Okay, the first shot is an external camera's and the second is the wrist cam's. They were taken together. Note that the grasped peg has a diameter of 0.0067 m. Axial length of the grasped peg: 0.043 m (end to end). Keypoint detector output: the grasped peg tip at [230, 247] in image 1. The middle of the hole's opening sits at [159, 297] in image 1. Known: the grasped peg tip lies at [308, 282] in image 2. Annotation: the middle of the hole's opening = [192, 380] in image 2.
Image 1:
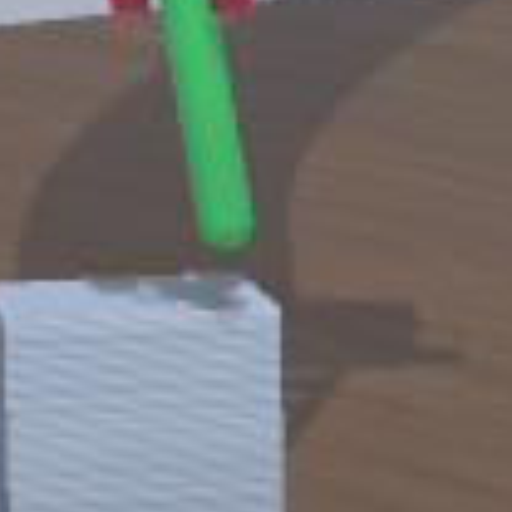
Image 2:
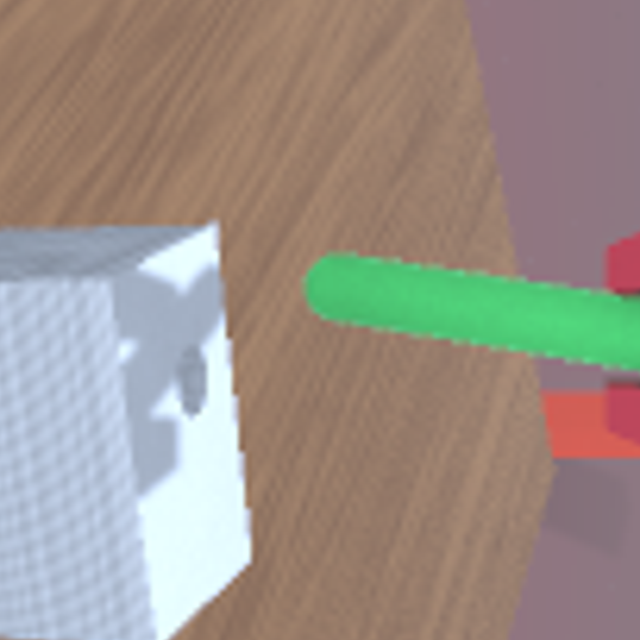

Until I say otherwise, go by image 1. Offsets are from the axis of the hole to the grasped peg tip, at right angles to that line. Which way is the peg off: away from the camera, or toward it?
toward
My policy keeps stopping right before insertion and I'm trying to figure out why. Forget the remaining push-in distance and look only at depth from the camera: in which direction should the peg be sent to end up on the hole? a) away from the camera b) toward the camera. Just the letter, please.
a
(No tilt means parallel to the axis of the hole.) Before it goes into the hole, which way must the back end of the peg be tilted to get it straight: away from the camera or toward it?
The back end must be tilted 4.4° toward the camera.
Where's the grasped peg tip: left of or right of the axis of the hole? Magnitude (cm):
right, 0.90 cm
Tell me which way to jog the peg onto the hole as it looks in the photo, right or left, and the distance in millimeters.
Left, 9.0 millimeters
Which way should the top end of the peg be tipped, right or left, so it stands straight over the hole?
It should be tipped right.
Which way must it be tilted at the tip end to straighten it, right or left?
left
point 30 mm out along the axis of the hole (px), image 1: [154, 68]
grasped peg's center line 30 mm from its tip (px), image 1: [188, 13]
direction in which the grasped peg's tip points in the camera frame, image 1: [0.17, 0.98, 0.00]
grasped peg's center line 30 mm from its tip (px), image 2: [599, 328]
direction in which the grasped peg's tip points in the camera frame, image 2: [-0.90, -0.15, 0.40]
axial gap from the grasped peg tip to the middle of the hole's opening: 0.84 cm
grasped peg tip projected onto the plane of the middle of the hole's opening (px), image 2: [230, 283]
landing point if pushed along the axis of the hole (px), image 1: [232, 312]
